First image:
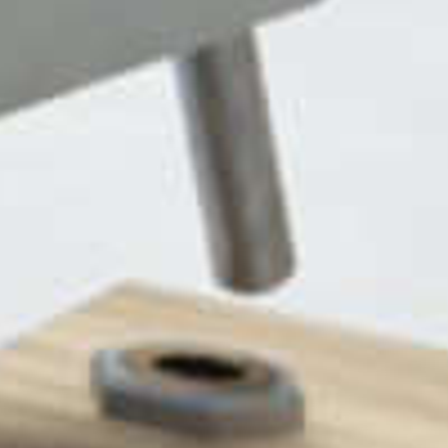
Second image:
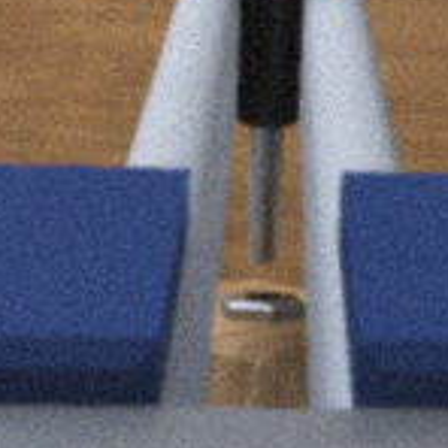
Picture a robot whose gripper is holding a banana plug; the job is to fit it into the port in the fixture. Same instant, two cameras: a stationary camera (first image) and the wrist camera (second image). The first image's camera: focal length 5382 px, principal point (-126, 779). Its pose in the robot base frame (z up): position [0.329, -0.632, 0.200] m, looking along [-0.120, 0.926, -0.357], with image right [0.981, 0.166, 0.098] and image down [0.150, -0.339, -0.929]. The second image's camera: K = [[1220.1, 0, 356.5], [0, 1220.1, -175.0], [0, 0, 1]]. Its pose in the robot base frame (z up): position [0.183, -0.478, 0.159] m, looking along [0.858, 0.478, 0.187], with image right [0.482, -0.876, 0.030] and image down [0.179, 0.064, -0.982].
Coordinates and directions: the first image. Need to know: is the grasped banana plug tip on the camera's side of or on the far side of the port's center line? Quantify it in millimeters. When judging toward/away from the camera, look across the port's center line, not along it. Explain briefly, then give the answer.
The first image: leading end at (257, 284), port at (199, 368)
The second image: leading end at (262, 259), port at (263, 297)
Let g be the gap along the axis, d the offset away from the first image's camera, and s the offset to the right in the first image
s ≈ 2.1 mm
In the first image it looks 4.1 mm out along the axis: 0.96 g + 0.28 d = 4.1
In the second image it looks -0.3 mm across the axis (right is positive): -0.88 d + 0.48 s = -0.3
Solving: g = 3.8 mm, d = 1.5 mm
Answer: far side, 1.5 mm
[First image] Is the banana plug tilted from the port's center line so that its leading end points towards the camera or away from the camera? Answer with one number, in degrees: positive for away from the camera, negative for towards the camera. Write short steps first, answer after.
If it were straight, the banana plug would be seen about 75° from end-on
It's seen about 67° from end-on
Its upper end leans 75 - 67 = 8° towards the camera, so its leading end points away from the camera
Answer: 8
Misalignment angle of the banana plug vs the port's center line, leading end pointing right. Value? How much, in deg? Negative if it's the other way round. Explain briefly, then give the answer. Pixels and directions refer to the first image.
Leading end at (257, 284)
10 mm back along its center line: (220, 82)
If it were straight, that would be at (285, 71)
The difference has a component of 63.0 px left
At about 22.32 px/mm, that's 63.0 / 22.32 = 2.8 mm
Its upper end leans asin(2.8 / 10) = 16° that way, so its leading end points right
Answer: 16
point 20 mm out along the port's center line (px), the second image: (270, 122)
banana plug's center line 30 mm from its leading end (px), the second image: (271, 18)
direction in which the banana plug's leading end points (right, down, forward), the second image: [-0.05, 0.99, 0.14]
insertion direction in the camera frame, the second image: [-0.03, 0.98, -0.19]
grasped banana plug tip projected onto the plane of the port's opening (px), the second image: (260, 292)
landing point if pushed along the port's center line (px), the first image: (247, 364)
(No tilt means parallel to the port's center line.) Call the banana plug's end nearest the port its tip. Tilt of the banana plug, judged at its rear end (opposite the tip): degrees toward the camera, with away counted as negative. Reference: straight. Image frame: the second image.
19°
